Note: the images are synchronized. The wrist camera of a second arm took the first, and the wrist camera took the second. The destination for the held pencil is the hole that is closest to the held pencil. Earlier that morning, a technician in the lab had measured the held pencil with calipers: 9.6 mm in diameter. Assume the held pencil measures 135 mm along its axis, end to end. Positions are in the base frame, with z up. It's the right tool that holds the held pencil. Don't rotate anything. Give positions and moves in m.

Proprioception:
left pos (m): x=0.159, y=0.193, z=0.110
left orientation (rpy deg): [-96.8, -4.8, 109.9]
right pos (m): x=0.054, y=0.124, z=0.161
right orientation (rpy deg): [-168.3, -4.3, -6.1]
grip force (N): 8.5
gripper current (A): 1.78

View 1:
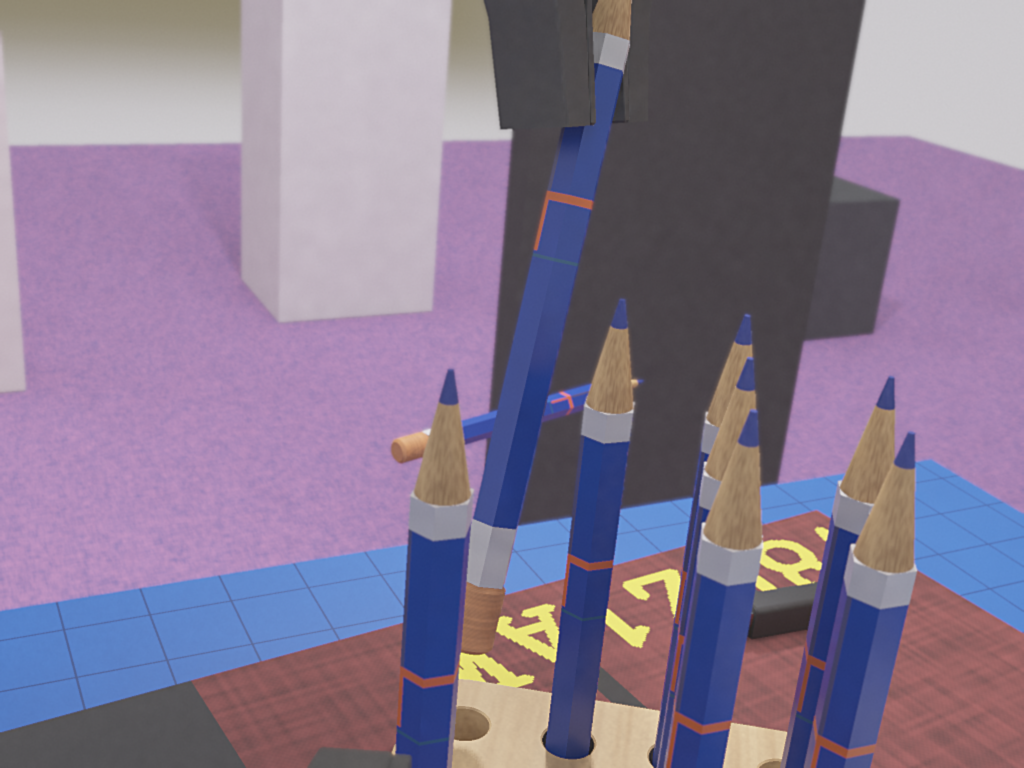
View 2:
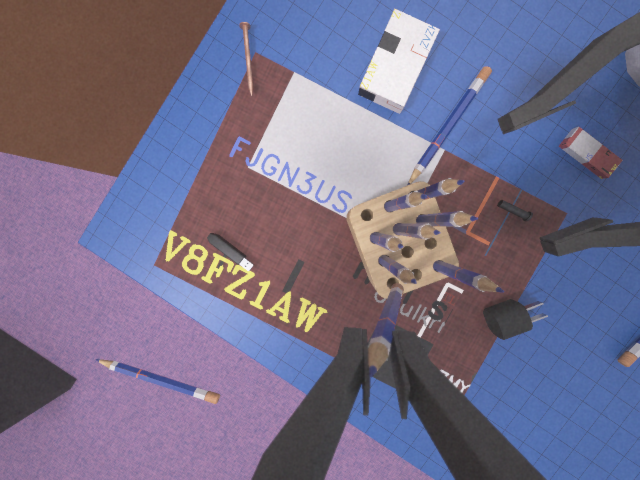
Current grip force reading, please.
8.5 N
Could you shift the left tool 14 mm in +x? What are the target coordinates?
x=0.173, y=0.193, z=0.110
